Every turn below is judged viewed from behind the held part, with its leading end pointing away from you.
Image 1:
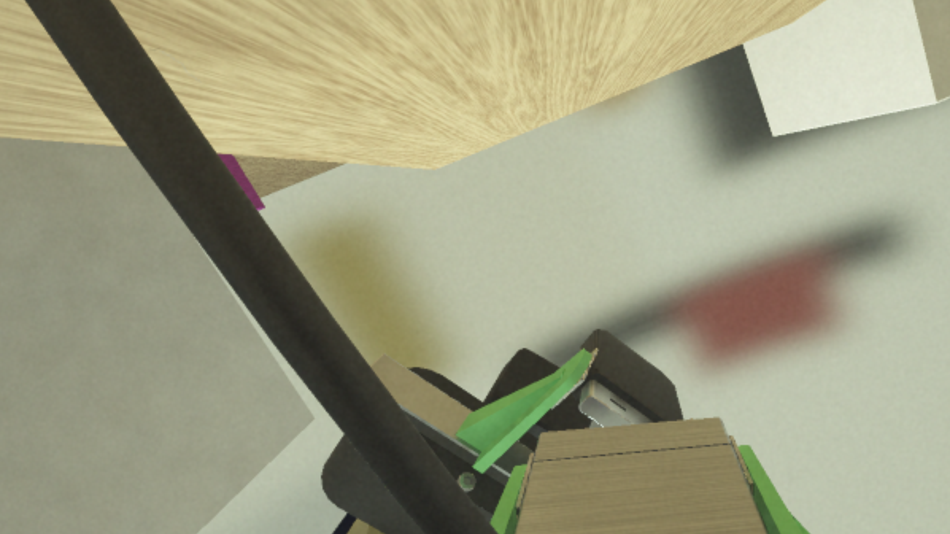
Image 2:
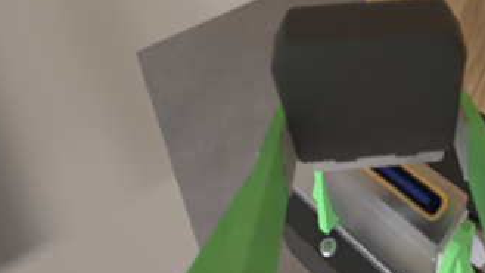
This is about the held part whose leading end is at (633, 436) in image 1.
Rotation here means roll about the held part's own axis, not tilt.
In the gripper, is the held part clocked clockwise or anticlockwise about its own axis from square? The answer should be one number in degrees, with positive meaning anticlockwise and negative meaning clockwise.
0

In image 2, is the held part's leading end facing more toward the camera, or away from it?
away
